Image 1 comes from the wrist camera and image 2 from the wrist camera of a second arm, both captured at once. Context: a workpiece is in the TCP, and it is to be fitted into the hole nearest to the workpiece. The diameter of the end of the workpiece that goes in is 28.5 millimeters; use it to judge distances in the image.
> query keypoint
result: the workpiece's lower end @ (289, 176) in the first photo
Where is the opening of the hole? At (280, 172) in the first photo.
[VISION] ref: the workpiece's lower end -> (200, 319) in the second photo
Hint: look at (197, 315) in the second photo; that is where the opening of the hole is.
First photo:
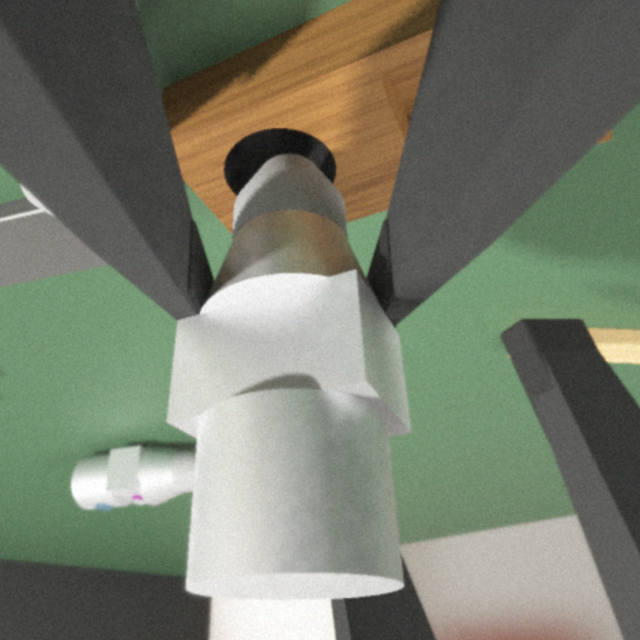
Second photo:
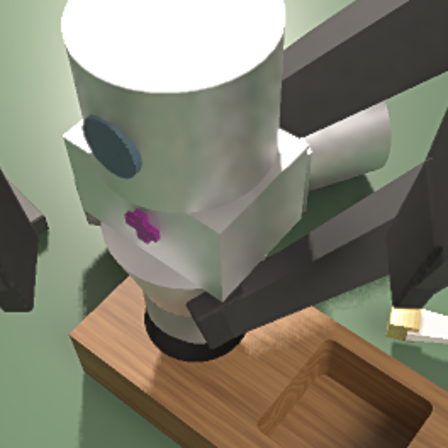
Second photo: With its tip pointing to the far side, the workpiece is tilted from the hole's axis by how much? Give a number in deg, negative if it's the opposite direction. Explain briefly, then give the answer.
Tip at (200, 319)
50 mm back along its center line: (190, 205)
If it were straight, that would be at (188, 206)
The difference has a component of 0.3 px to the far side
At about 3.43 px/mm, that's 0.3 / 3.43 = 0.1 mm
Its tail end leans asin(0.1 / 50) = 0° that way
So: 0
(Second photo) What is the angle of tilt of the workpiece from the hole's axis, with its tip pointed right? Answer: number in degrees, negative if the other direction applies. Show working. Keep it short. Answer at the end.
Tip at (200, 319)
50 mm back along its center line: (190, 205)
If it were straight, that would be at (188, 206)
The difference has a component of 1.9 px right
At about 4.43 px/mm, that's 1.9 / 4.43 = 0.4 mm
Its tail end leans asin(0.4 / 50) = 0° that way
So: 0
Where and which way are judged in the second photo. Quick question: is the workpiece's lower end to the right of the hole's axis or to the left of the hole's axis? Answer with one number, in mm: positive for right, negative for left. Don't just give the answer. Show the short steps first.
Tip at (200, 319), hole at (197, 315)
Gap along the axis ≈ 1.2 mm
Pushed straight in, it lands at (200, 321)
Its miss has a component of 2.4 px right
Scale that way ≈ 3.52 px/mm
Offset = 2.4 / 3.52 = 0.7 mm
So: 0.7
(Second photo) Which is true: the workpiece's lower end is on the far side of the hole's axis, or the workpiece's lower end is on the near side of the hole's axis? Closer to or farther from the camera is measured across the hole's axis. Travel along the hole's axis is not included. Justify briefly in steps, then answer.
The second photo: tip at (200, 319), hole at (197, 315)
The first photo: tip at (289, 176), hole at (280, 172)
Let g be the gap along the axis, d the offset away from the second photo's camera, and s the offset to the right in the second photo
s ≈ 0.7 mm
In the second photo it looks -1.3 mm out along the axis: 0.52 g + 0.85 d = -1.3
In the first photo it looks 0.9 mm out along the axis: 0.7 g - 0.22 d - 0.67 s = 0.9
Solving: g = 1.2 mm, d = -2.3 mm
So: Near side
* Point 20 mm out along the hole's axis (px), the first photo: (280, 230)
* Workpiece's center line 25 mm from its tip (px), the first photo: (290, 250)
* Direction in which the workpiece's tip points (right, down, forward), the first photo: [-0.01, -0.85, 0.52]
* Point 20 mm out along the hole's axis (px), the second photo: (192, 275)
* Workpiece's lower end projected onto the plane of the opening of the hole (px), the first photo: (289, 173)
